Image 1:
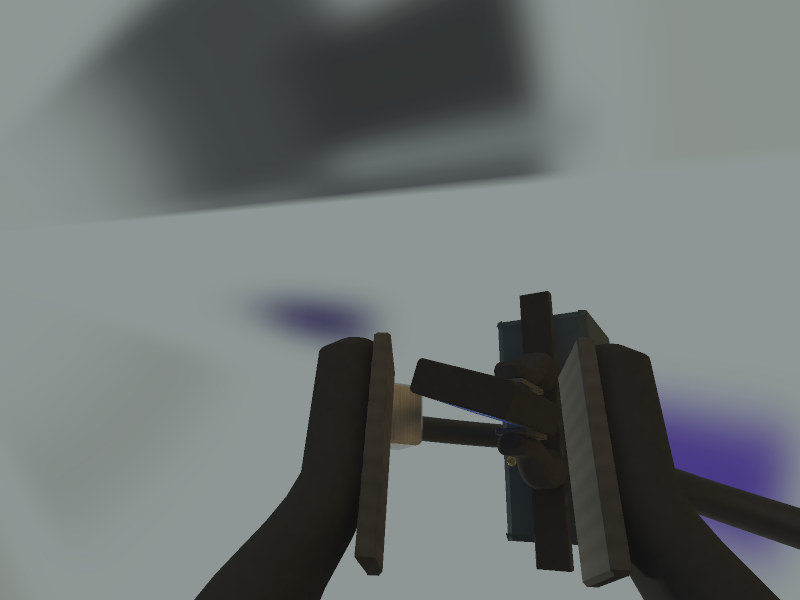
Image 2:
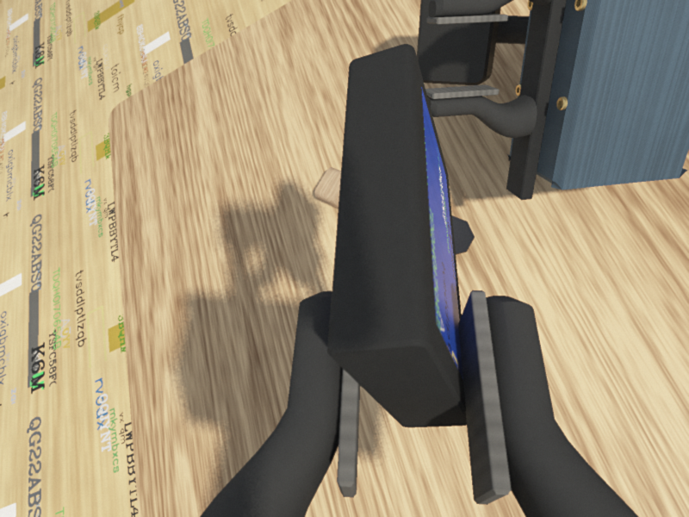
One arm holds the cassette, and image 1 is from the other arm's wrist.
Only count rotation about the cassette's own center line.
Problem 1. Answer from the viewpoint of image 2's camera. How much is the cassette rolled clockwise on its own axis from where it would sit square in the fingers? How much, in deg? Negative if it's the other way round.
-18
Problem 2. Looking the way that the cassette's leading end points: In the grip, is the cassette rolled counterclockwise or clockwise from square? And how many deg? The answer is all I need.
18 degrees counterclockwise
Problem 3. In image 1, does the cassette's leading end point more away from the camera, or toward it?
Toward
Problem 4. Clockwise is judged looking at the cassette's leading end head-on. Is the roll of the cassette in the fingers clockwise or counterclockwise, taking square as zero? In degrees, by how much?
18 degrees clockwise
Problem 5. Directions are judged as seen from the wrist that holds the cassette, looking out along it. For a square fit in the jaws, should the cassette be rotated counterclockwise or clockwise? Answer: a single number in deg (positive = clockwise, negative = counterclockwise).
18
